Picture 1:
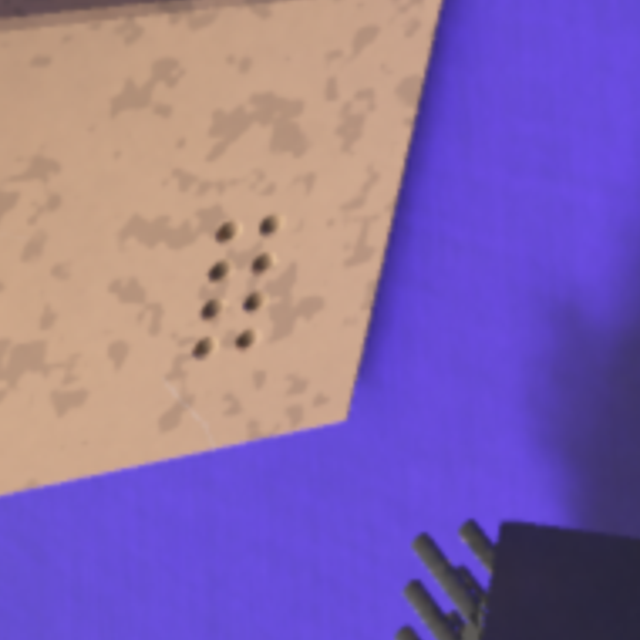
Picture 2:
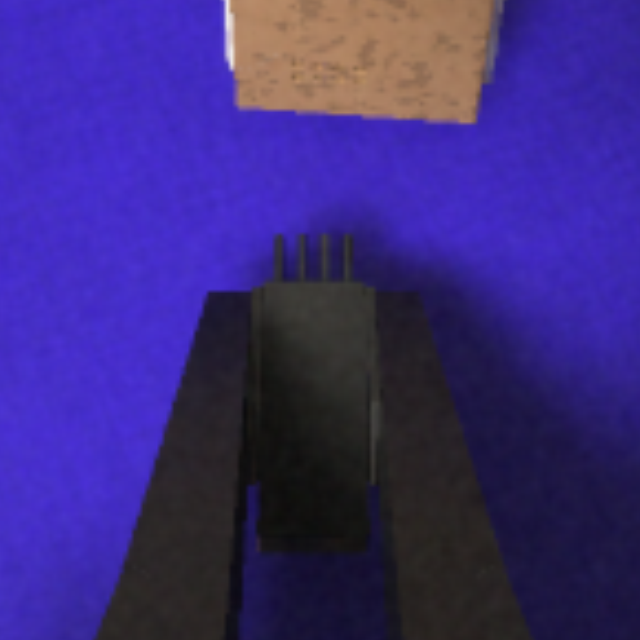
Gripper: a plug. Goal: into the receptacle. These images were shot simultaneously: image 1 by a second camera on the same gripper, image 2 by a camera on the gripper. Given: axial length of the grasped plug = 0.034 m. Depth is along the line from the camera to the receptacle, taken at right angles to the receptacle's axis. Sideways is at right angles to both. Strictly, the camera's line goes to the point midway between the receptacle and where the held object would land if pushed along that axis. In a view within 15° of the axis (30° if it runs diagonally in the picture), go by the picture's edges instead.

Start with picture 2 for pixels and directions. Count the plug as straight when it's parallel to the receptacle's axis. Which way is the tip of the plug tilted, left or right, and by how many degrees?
Left, 5 degrees
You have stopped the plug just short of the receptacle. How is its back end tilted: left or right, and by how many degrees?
Right, 5°
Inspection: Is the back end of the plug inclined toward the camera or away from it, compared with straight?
The back end is inclined 2° away from the camera.
